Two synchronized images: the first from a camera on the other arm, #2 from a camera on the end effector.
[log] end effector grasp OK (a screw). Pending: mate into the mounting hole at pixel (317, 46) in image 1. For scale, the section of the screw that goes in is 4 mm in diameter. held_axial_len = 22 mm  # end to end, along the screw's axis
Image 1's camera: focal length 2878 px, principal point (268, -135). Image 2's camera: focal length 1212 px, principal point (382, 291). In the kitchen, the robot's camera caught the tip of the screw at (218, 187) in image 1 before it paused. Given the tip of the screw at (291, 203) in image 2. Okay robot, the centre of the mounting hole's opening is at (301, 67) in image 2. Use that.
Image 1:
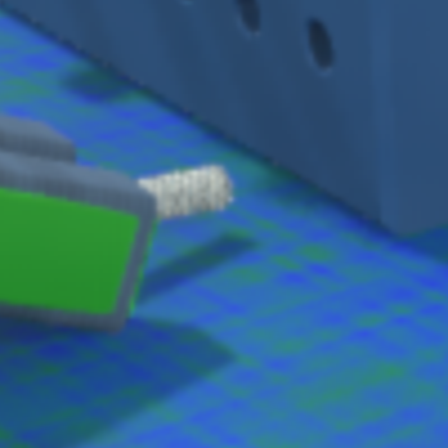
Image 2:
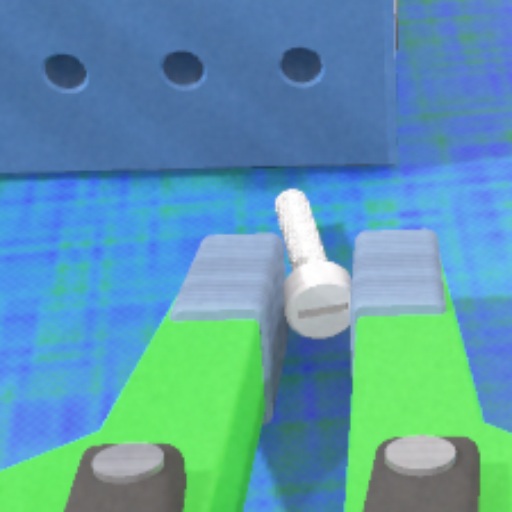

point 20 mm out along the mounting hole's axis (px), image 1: (123, 92)
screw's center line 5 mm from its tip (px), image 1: (176, 195)

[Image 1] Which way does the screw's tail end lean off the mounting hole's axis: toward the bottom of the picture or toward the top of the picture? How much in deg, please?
3° up

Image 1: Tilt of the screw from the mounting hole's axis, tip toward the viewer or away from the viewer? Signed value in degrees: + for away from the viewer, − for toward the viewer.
15
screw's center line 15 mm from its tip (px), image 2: (312, 274)
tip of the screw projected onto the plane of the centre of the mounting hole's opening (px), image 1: (316, 161)

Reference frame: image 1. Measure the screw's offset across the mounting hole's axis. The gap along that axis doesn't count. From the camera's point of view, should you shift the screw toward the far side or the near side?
The near side
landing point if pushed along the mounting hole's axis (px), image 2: (295, 149)
